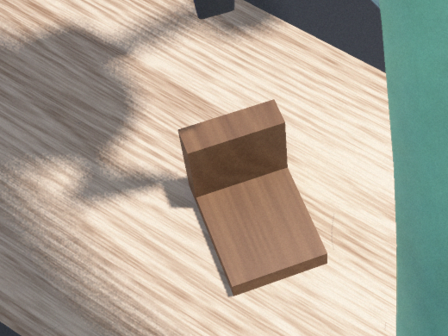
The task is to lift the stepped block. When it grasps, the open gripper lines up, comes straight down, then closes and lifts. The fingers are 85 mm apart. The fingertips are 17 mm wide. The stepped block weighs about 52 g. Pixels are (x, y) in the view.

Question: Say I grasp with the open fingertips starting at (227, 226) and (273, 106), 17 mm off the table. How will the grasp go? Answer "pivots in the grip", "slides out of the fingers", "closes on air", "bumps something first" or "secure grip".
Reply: secure grip
